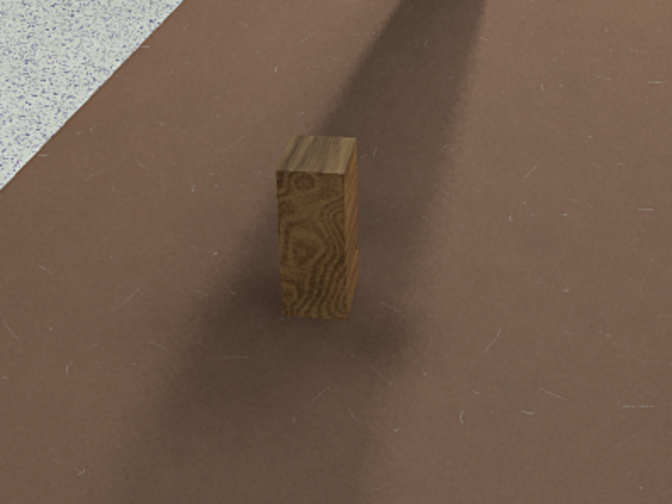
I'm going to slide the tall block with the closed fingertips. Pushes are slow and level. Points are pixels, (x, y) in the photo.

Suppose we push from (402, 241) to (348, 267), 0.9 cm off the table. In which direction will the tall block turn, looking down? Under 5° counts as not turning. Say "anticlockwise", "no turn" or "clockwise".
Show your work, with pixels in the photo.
In the photo, it goes mostly left.
The center of mass is at (319, 227). Projected to the push's height, it's at (320, 280).
The push's line passes through the center of mass.
Pushing left, through the center of mass, slides it with almost no turn.
Answer: no turn
